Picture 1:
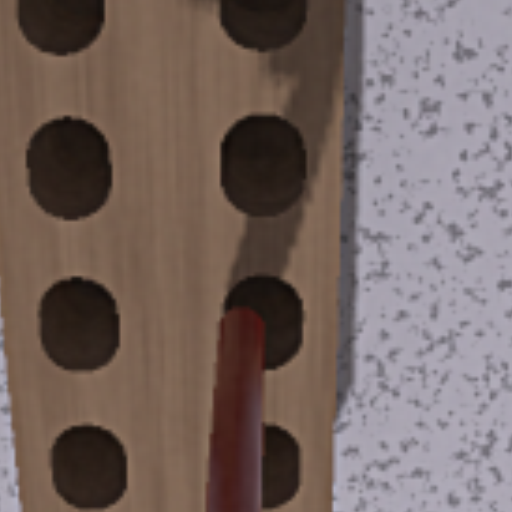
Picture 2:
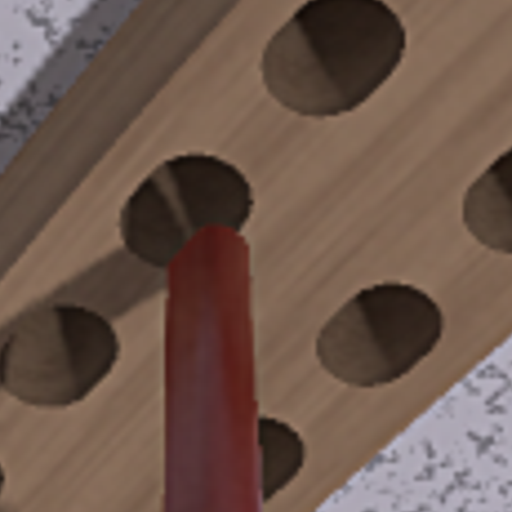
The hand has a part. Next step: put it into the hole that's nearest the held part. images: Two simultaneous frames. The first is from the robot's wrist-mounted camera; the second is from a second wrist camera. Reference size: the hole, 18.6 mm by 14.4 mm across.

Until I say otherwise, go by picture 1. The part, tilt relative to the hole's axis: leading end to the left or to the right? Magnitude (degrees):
0°

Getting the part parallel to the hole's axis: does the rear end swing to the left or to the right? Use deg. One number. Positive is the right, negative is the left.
0

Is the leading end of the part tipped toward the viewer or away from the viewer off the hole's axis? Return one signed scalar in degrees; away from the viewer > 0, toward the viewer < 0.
0

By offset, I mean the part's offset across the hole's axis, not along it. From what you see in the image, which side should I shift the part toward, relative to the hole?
The right

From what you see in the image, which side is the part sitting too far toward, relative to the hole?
The left

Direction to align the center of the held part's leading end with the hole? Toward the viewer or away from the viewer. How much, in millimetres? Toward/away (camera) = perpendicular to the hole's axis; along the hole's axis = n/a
Away, 0.3 mm

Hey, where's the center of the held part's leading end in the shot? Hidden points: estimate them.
(241, 330)

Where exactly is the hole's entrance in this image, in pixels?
(262, 323)

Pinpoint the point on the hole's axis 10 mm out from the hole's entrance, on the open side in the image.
(262, 346)

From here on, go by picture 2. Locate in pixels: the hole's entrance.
(185, 212)

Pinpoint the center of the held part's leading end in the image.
(207, 245)

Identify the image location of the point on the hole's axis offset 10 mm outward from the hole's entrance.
(185, 254)

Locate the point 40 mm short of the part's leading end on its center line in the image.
(211, 442)

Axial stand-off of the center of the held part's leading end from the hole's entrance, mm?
3.9 mm

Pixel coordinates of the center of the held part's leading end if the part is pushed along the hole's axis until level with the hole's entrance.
(206, 229)

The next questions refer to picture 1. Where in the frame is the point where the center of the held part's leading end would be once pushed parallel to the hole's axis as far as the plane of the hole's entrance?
(241, 321)
